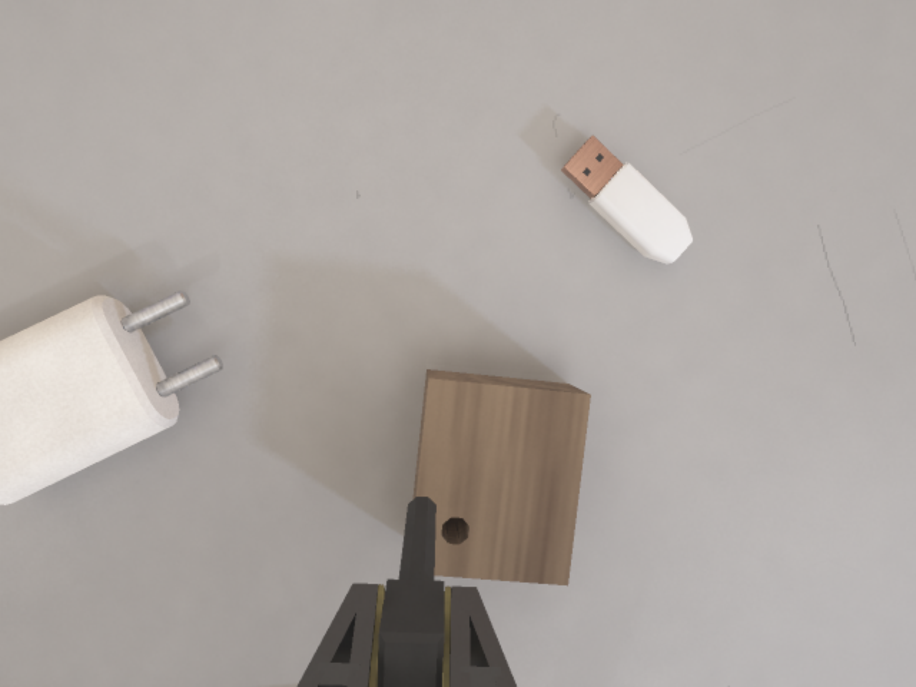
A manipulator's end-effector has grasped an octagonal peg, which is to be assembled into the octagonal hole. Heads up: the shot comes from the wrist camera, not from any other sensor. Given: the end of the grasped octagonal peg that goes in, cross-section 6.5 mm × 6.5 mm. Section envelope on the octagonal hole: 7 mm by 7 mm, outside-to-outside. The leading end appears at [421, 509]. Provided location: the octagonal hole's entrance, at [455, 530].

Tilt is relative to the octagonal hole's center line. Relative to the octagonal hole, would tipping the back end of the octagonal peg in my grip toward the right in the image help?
Yes
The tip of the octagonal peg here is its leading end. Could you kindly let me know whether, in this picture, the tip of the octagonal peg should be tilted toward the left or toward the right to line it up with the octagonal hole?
The tip should be tilted toward the left.
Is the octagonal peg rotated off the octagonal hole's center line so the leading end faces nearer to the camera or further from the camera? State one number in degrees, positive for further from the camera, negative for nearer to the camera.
-8
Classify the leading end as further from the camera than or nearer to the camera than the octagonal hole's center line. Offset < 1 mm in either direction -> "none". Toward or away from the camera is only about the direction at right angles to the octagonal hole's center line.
nearer
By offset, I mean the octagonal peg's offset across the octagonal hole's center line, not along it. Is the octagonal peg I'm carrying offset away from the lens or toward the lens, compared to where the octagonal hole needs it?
It's offset toward the lens.
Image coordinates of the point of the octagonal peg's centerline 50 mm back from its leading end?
[410, 663]
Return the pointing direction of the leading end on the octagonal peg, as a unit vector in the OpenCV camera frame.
[-0.02, -0.21, 0.98]
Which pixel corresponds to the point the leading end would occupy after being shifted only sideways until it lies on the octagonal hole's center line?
[459, 553]
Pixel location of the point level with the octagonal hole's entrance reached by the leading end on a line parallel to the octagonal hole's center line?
[421, 491]
